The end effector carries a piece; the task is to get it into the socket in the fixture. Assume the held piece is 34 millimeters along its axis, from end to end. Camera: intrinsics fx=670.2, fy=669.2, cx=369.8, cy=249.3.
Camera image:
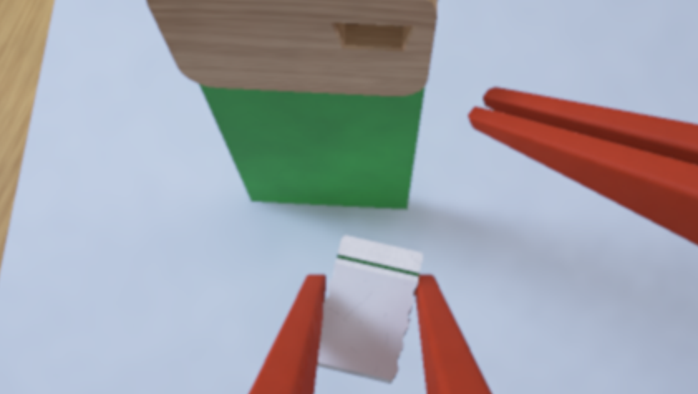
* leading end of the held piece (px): [382, 249]
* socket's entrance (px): [373, 37]
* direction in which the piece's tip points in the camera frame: [0.23, -0.94, 0.26]
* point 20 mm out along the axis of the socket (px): [369, 97]
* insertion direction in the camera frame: [0.05, -0.95, 0.31]
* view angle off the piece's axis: 74°
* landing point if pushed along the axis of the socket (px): [393, 39]

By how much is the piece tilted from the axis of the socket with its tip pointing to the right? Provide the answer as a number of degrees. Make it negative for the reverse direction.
10

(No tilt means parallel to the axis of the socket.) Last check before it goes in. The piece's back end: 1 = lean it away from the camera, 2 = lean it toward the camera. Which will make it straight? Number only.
2

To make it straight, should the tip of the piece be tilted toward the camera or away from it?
The tip should be tilted 2° away from the camera.

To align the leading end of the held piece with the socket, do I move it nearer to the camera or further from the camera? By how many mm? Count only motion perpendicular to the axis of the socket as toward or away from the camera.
nearer, 0.4 mm
